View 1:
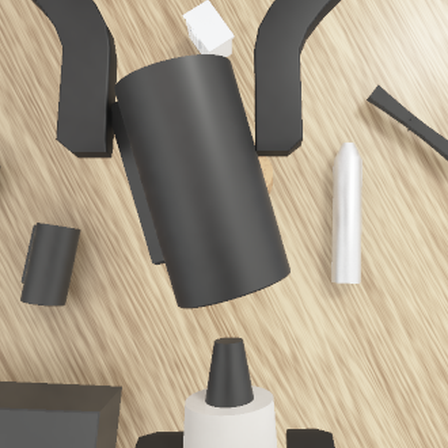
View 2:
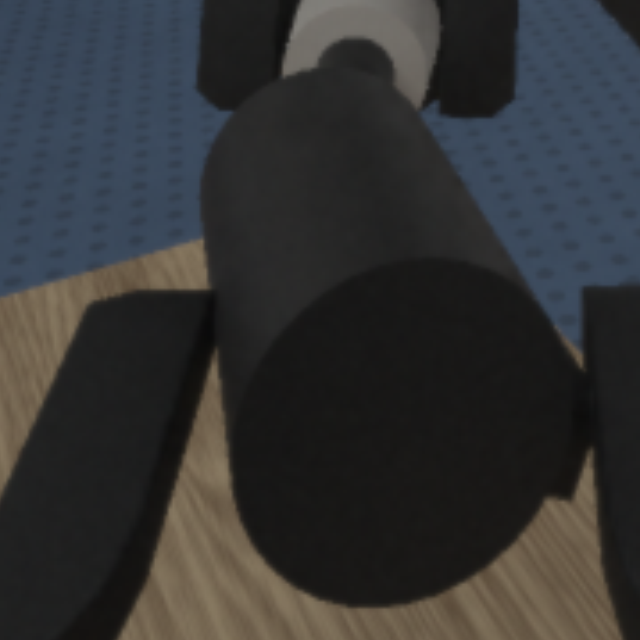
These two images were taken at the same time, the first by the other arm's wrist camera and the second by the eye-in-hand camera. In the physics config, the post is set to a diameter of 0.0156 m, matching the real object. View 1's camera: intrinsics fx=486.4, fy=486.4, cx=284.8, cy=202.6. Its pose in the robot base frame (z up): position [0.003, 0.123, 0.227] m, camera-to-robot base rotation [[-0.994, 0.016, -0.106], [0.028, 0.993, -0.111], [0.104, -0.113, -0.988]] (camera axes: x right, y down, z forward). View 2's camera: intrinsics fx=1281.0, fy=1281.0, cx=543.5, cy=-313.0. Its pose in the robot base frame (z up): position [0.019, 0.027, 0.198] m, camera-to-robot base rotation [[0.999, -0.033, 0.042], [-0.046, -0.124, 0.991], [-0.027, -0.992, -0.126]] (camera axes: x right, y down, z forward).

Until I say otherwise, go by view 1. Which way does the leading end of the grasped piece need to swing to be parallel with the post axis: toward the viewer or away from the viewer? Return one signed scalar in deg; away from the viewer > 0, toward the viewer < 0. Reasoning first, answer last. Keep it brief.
If it were straight, the grasped piece would be seen about 83° from end-on
It's seen about 81° from end-on
Its rear end leans 83 - 81 = 2° toward the viewer, so its leading end points away from the viewer
Final answer: -2
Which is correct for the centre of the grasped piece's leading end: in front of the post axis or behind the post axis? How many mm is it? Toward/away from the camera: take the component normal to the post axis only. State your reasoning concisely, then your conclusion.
View 1: leading end at (235, 288), post at (228, 340)
View 2: leading end at (320, 182), post at (344, 114)
Let g be the gap along the axis, d the offset away from view 1's camera, and s the offset to the right in view 1
s ≈ 1.2 mm
In view 1 it looks 8.3 mm out along the axis: 0.98 g + 0.22 d = 8.3
In view 2 it looks 5.7 mm out along the axis: 0.39 g + 0.88 d + 0.28 s = 5.7
Solving: g = 7.9 mm, d = 2.6 mm
Final answer: 2.6 mm behind
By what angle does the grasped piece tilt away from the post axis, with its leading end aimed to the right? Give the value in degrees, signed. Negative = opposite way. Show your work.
Leading end at (235, 288)
30 mm back along its center line: (185, 116)
If it were straight, that would be at (232, 111)
The difference has a component of 46.9 px to the left
At about 5.99 px/mm, that's 46.9 / 5.99 = 7.8 mm
Its rear end leans asin(7.8 / 30) = 15° that way, so its leading end points to the right
Final answer: 15
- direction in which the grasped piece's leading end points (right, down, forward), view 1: [0.28, 0.96, 0.02]
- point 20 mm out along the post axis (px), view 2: (314, 221)
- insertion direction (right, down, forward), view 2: [-0.04, -0.06, 1.00]
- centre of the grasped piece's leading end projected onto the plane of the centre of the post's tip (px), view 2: (331, 142)
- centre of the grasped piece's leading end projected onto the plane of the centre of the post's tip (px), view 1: (236, 336)
